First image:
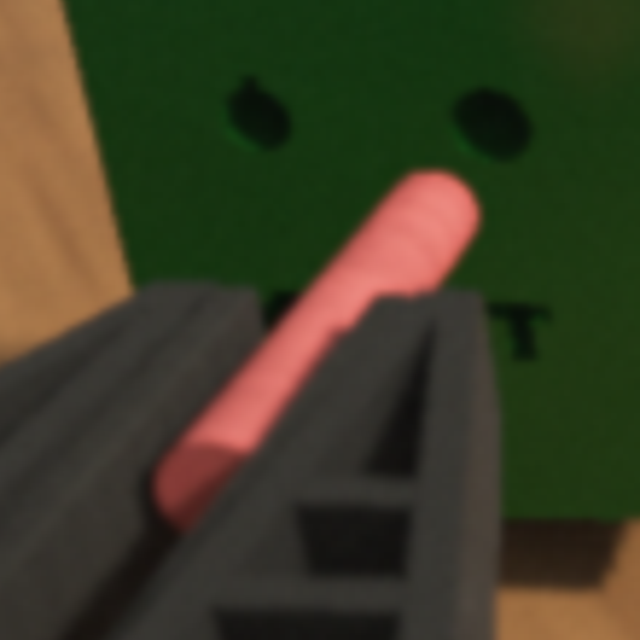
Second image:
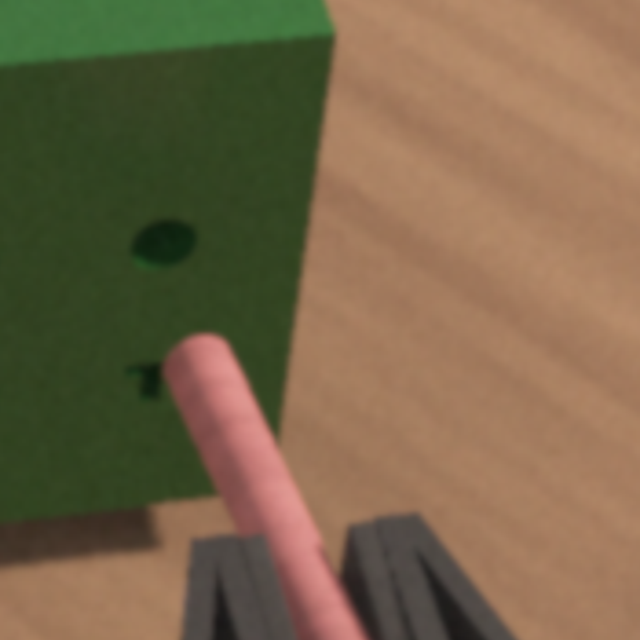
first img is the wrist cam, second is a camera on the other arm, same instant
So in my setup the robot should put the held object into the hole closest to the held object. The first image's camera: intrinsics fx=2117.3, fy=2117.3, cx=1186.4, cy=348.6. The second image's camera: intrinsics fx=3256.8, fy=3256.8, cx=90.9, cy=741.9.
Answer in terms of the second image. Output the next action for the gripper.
Tilt the held object's rear end 6.2° to the left and 4.3° away from the viewer, pivoting on its leading end. Shift the held object 0.7 mm toward the viewer. Then guide it straight in.
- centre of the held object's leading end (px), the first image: (432, 213)
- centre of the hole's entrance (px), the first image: (490, 126)
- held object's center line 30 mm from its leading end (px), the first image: (270, 423)
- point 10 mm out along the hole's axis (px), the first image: (441, 189)
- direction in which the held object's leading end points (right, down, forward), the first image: [-0.07, -0.39, 0.92]
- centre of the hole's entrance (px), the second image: (164, 244)
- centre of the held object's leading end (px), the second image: (196, 363)
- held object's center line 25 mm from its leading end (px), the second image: (303, 590)
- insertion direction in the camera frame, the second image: [-0.19, -0.79, 0.59]
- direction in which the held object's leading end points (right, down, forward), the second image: [-0.28, -0.71, 0.65]
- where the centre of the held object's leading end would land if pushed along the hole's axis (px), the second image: (163, 251)
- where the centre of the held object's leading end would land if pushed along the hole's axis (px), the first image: (492, 136)
